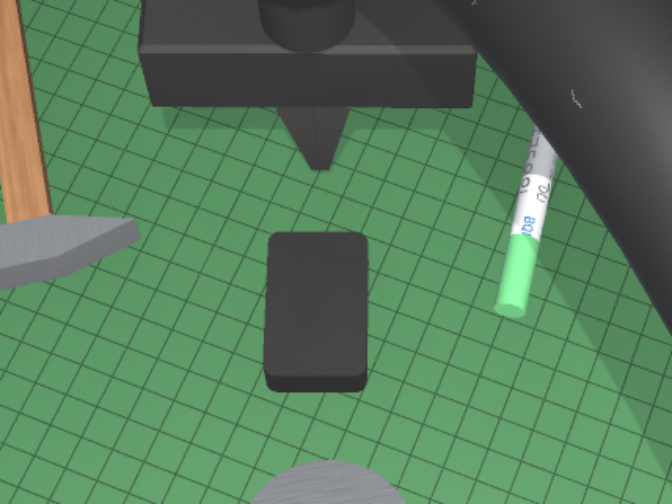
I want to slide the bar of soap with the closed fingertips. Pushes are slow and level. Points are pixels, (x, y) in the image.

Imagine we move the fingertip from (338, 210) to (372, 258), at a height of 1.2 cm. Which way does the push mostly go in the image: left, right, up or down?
down

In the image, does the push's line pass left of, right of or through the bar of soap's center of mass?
Right of it

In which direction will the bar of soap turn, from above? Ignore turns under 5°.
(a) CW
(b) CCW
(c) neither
a
